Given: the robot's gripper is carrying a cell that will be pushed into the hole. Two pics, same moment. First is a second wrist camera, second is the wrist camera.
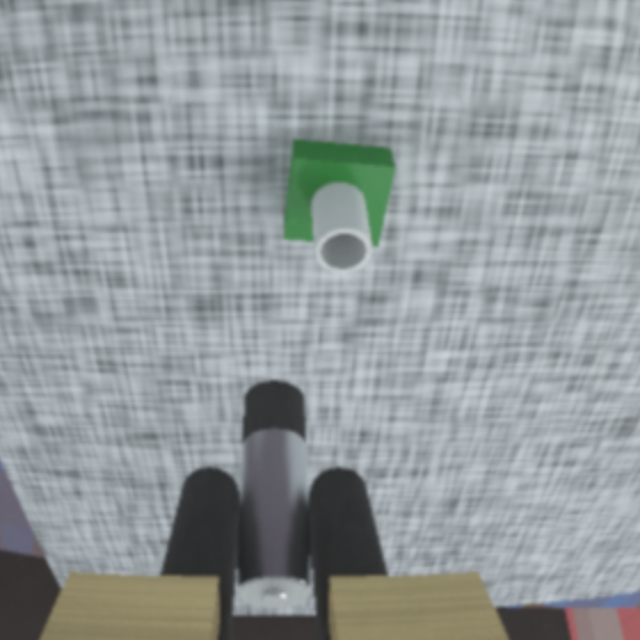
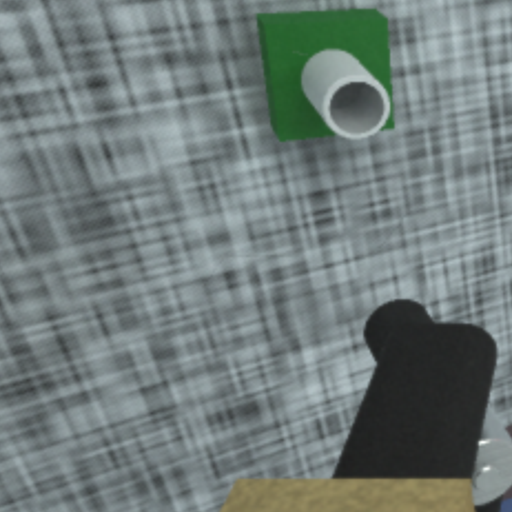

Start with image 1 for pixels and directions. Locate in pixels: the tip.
(274, 399)
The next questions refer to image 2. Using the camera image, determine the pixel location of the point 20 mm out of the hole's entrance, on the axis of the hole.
(378, 133)
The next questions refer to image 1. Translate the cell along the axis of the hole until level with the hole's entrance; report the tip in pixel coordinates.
(274, 212)
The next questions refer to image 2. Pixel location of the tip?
(396, 326)
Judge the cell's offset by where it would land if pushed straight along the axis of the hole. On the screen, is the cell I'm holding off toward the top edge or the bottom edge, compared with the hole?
bottom
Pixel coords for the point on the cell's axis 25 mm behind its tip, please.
(435, 392)
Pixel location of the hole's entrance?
(357, 108)
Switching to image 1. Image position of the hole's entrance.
(343, 251)
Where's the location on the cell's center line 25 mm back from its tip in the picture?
(274, 488)
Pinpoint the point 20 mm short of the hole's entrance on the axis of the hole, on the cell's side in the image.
(348, 294)
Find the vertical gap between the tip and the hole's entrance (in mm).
73.3 mm
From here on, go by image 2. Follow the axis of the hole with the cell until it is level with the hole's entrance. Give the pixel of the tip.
(316, 193)
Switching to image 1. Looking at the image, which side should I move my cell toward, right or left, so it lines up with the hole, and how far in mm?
Right, 20.6 mm
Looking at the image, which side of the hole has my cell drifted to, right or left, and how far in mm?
Left, 20.6 mm
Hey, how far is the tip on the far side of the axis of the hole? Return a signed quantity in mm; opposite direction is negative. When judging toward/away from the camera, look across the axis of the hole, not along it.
-16.7
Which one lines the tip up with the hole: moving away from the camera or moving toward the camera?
Away
